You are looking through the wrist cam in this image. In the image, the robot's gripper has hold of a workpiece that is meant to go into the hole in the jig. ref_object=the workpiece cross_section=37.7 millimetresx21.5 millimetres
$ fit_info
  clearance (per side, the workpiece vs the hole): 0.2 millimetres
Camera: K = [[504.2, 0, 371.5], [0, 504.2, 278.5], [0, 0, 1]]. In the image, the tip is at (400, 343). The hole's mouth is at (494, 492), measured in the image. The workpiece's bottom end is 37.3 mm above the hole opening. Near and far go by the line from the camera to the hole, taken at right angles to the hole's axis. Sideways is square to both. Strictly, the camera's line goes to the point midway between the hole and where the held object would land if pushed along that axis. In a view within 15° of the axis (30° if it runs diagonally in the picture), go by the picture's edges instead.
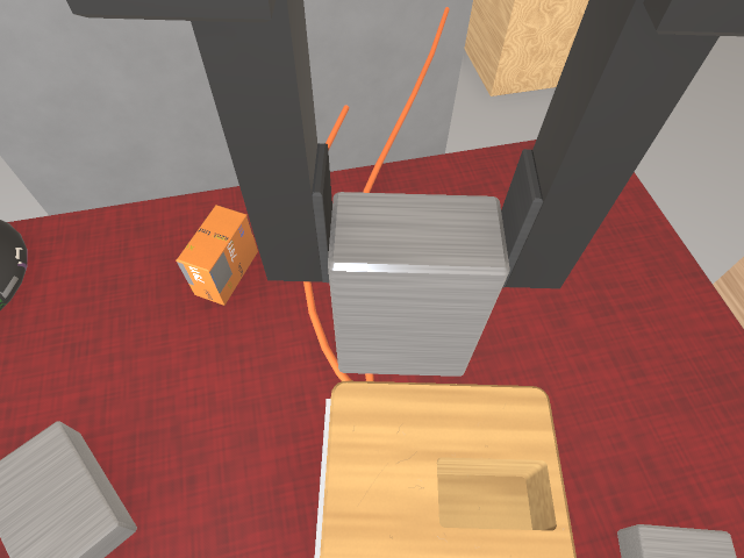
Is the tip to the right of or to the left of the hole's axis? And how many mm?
left, 46.6 mm
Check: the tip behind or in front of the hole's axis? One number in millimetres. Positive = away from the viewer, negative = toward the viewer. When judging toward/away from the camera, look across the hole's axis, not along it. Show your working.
Tip at (400, 343), hole at (494, 492)
Gap along the axis ≈ 37.3 mm
Pushed straight in, it lands at (394, 386)
Its miss has a component of 44.5 px away from the viewer
Scale that way ≈ 2.76 px/mm
Offset = 44.5 / 2.76 = 16.1 mm
Answer: 16.1
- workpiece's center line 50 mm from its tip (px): (415, 248)
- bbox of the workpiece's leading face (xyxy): [342, 314, 459, 374]
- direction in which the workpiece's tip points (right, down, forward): [-0.02, 0.54, 0.84]
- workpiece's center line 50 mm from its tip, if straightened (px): (415, 248)
